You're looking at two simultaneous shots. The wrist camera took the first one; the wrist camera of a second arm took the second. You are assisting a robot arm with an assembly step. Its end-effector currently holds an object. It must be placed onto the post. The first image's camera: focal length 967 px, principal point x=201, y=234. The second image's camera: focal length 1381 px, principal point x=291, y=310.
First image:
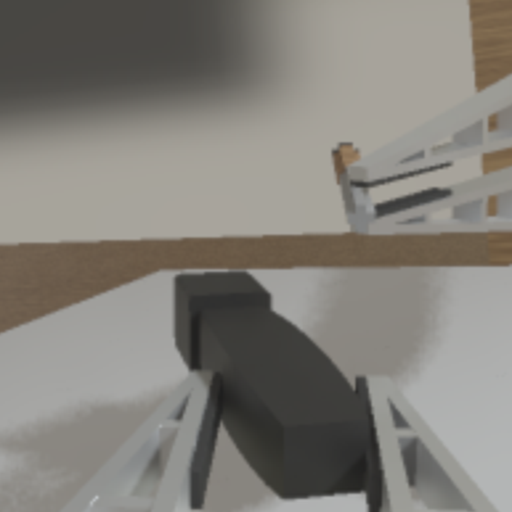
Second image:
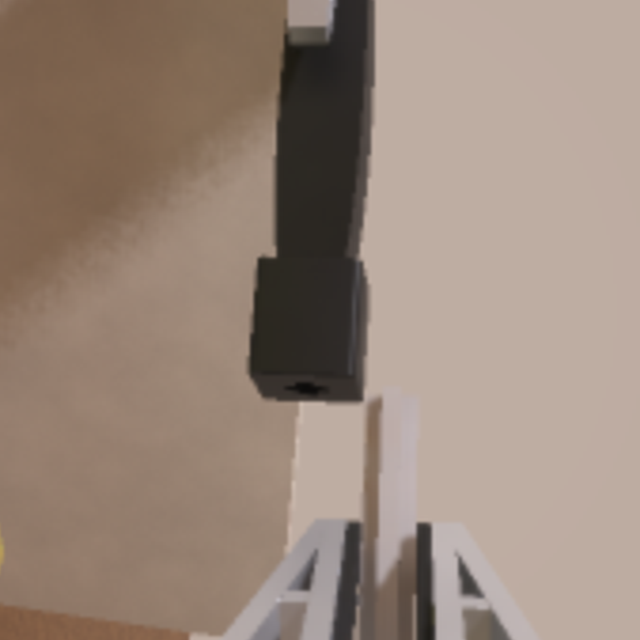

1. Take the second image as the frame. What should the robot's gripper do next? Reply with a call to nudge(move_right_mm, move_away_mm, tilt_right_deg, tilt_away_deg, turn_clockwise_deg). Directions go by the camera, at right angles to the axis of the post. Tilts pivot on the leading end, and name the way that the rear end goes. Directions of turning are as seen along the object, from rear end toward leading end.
nudge(11.1, -31.6, -1, 17, -3)
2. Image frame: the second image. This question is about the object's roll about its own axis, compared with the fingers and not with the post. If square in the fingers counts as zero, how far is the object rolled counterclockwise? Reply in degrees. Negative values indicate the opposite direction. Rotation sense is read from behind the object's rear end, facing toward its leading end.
0
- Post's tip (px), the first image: x=361, y=218
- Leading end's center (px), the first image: x=211, y=309
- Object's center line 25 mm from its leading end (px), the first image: x=240, y=346
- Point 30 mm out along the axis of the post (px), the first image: x=370, y=254
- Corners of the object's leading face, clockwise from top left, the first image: x=173, y=273, x=249, y=269, x=249, y=343, x=174, y=348
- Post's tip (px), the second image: x=392, y=400
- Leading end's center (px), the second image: x=306, y=389
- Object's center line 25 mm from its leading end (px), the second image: x=318, y=228
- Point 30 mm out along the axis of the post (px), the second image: x=396, y=202
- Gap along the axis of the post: 21 mm
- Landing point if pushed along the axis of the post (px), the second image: x=298, y=517
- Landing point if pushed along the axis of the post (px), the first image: x=220, y=279
